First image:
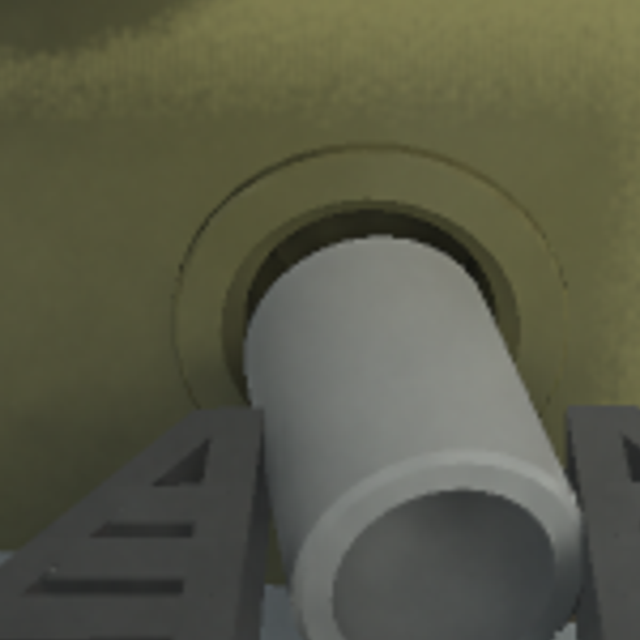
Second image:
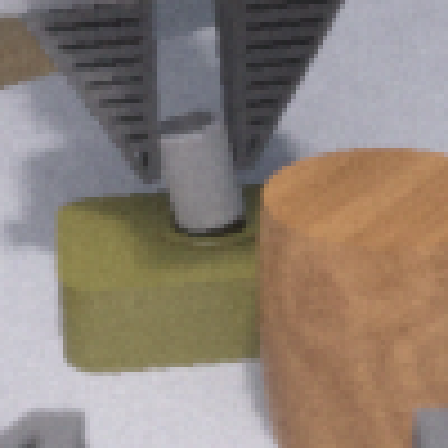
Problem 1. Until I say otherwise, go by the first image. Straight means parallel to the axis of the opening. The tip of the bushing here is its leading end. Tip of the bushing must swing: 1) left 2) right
2
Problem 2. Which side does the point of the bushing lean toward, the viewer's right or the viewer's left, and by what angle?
The viewer's left, 11°
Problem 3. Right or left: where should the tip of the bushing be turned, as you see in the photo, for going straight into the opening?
right
